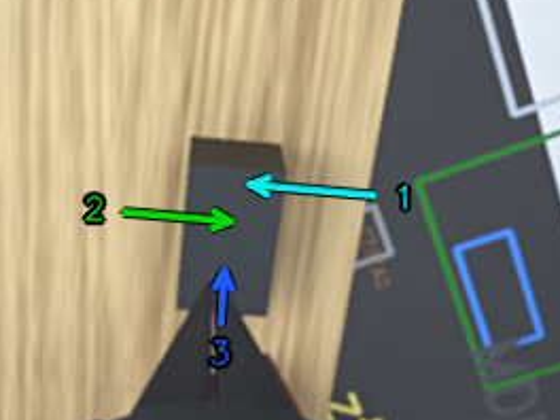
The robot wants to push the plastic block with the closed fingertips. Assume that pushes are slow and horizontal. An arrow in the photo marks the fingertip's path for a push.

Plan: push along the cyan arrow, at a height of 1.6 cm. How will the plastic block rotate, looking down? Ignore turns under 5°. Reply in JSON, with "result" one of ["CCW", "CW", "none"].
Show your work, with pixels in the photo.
The push goes from (373, 195) to (250, 184).
In the photo, it goes mostly left.
The center of mass is at (228, 225).
The push's line passes above the center of mass.
Pushing left, above the center of mass, turns it counterclockwise.
Answer: {"result": "CCW"}
